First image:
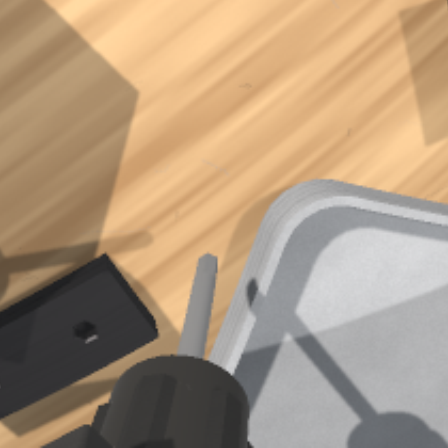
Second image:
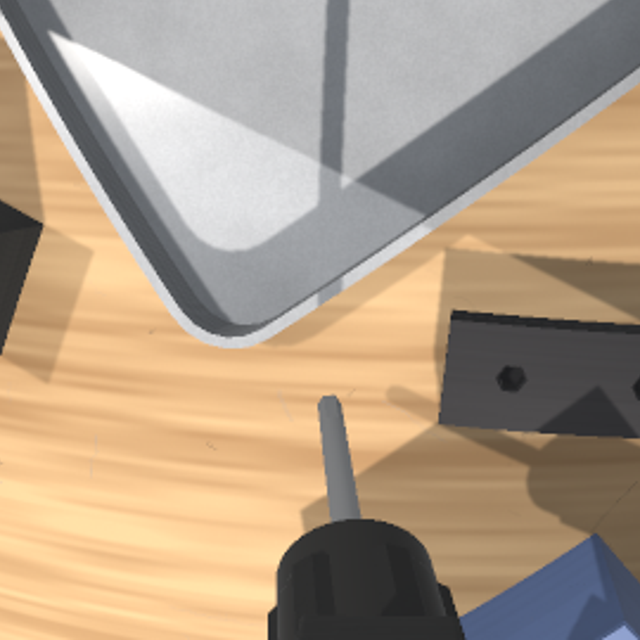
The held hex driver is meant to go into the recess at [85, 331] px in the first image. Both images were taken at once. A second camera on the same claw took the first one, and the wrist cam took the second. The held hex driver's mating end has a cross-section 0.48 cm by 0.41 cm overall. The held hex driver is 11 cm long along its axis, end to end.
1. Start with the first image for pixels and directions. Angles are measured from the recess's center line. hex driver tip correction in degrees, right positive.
-14.7
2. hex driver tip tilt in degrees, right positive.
14.7
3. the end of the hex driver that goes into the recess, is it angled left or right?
right
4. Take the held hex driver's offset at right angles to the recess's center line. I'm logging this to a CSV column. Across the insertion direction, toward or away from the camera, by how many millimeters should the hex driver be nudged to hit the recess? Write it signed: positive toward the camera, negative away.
-19
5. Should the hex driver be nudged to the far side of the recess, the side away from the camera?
Yes
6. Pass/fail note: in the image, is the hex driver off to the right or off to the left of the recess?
Off to the right
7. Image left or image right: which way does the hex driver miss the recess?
Image right
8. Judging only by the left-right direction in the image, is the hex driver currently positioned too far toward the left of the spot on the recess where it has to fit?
No
